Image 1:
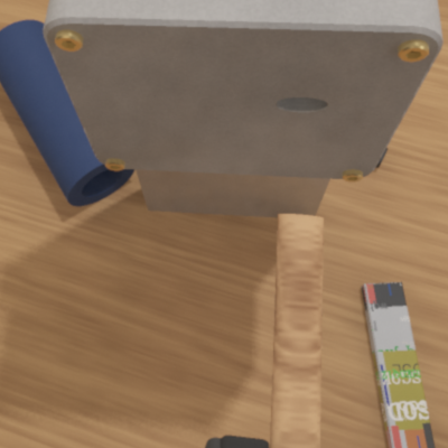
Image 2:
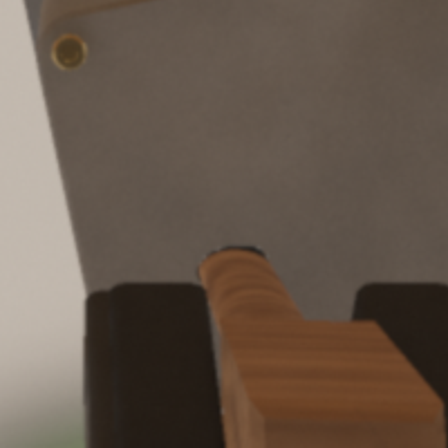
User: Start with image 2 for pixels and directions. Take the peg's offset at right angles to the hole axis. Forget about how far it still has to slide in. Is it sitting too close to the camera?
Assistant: Yes
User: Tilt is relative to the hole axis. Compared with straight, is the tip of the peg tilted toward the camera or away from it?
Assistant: The tip is tilted 11° away from the camera.
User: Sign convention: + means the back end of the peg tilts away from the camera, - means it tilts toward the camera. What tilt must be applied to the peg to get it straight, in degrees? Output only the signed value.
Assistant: +11
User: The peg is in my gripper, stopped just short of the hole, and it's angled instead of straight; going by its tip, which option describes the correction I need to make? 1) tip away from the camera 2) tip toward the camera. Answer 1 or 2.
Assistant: 2
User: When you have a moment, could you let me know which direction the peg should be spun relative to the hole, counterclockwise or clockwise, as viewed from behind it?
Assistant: Counterclockwise
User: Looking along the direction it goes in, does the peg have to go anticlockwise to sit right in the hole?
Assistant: Yes
